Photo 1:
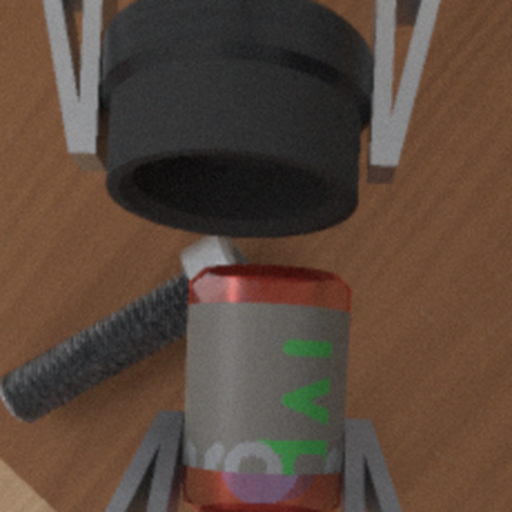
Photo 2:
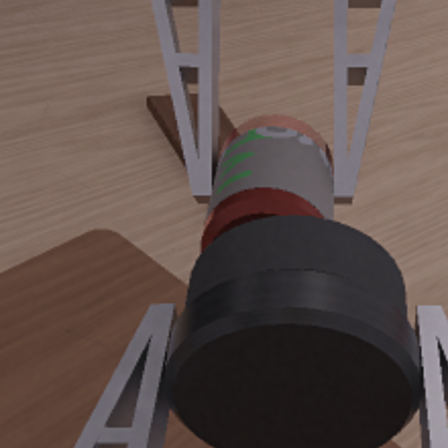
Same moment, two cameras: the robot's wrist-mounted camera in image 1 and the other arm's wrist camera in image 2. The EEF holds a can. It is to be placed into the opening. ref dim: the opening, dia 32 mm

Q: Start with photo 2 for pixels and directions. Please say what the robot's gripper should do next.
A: Tilt the can's rear end 8.0 degrees to the near side, pivoting on its leading end. Shift the can 6.4 mm right. Then guide it straight in.
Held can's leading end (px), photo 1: (271, 273)
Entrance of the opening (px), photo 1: (233, 200)
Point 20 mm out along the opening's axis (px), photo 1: (227, 324)
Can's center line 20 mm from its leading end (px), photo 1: (265, 398)
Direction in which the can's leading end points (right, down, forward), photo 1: [0.05, -0.99, -0.10]
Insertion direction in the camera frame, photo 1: [0.04, -1.00, 0.04]
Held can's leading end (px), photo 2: (265, 262)
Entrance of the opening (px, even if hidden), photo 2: (297, 299)
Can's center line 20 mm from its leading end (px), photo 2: (272, 207)
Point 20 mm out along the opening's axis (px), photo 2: (300, 227)
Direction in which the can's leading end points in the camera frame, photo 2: [-0.01, 0.68, -0.73]
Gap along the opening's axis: 11.3 mm
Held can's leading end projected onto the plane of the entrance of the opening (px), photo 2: (262, 304)
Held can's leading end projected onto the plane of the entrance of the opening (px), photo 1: (274, 204)
